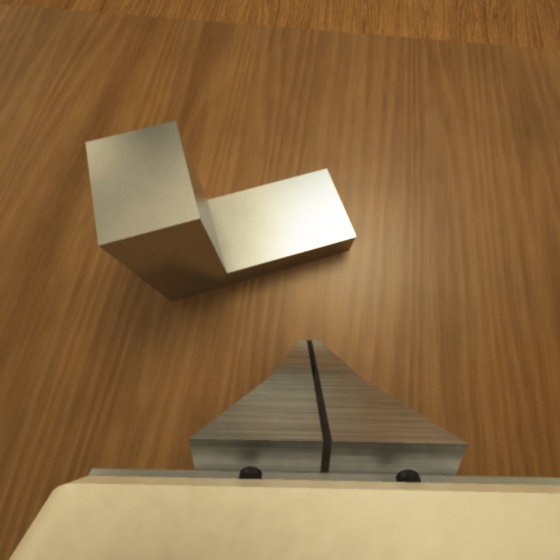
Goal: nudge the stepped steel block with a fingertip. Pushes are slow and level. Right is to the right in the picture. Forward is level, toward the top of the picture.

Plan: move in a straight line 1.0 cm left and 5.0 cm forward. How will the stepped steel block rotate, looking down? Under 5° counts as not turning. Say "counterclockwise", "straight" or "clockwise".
counterclockwise

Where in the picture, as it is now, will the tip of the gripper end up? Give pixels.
[284, 233]

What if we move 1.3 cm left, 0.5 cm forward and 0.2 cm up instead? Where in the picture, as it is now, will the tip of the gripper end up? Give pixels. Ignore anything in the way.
[277, 330]

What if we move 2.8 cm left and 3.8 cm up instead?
[223, 327]
